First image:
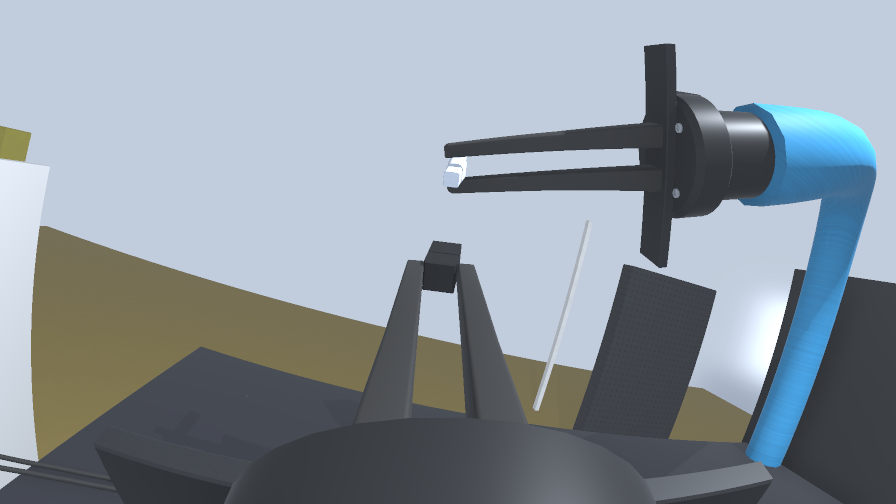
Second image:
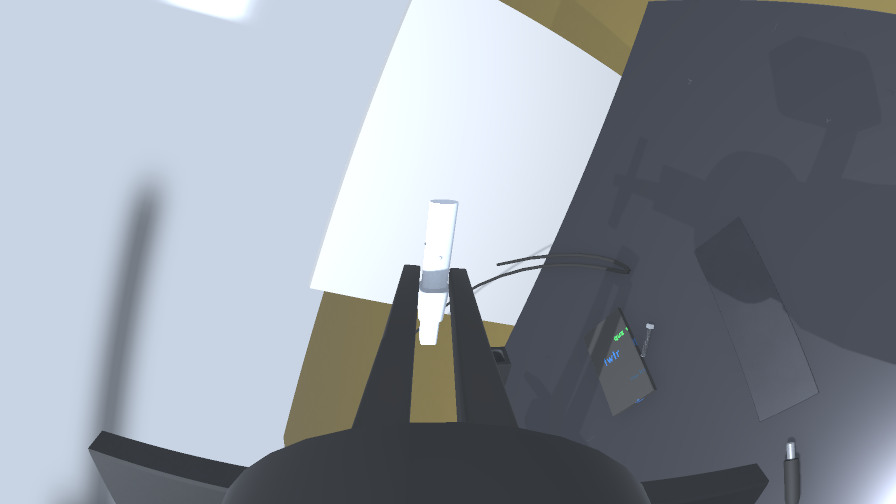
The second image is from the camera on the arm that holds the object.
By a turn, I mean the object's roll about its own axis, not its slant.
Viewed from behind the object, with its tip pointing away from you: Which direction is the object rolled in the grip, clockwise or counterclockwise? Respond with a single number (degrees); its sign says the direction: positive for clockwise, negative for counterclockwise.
-10

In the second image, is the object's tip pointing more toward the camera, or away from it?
Away
